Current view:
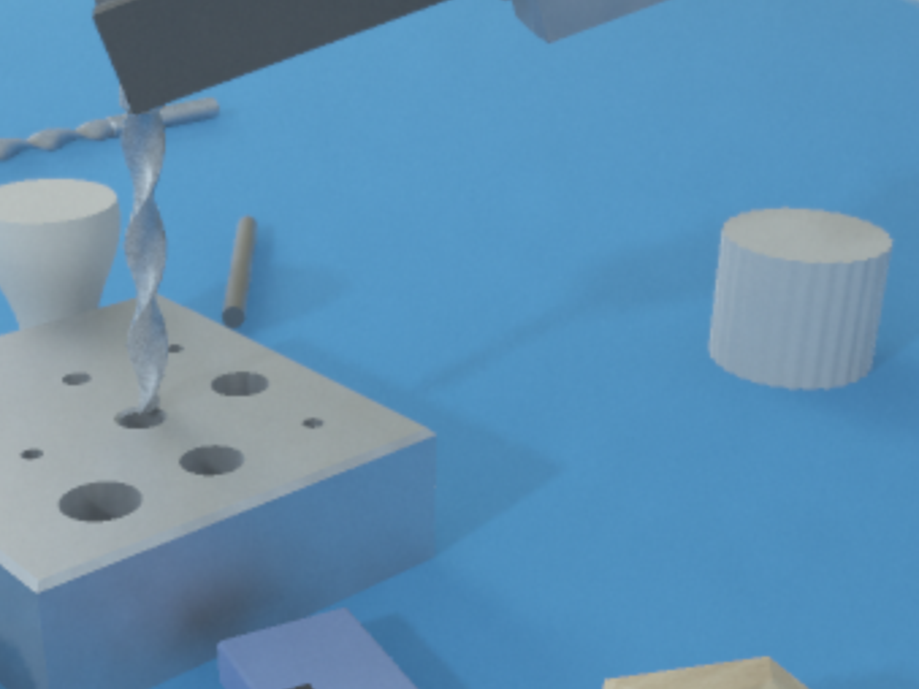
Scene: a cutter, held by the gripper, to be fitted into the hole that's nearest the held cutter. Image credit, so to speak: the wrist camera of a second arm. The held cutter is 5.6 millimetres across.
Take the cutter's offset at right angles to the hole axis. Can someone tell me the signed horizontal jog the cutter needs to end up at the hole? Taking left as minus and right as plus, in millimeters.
-1.2 mm

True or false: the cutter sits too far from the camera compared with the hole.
True

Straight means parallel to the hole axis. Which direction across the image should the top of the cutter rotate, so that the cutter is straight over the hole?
Left

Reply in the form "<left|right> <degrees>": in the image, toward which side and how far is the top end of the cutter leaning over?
right 3.1

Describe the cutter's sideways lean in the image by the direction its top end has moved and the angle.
Right, 3.1°
